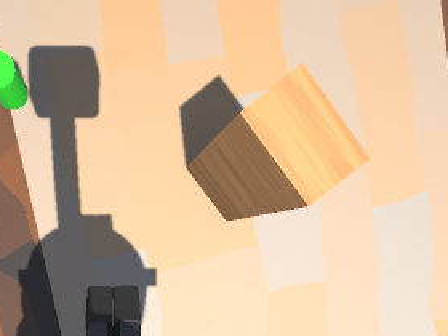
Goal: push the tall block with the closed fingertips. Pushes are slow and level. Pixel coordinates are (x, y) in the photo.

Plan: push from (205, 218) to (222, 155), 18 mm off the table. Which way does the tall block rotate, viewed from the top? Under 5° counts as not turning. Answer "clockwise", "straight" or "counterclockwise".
clockwise
